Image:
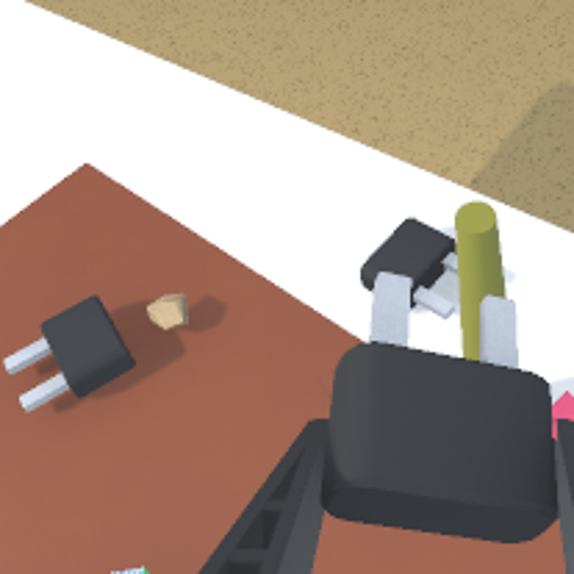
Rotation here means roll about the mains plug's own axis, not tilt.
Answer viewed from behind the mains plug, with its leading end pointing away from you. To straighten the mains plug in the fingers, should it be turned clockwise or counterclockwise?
Counterclockwise
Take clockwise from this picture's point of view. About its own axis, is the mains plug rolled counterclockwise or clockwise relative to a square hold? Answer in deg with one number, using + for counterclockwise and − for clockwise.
-22
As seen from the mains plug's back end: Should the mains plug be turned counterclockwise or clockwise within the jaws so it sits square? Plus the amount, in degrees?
Counterclockwise, 22°
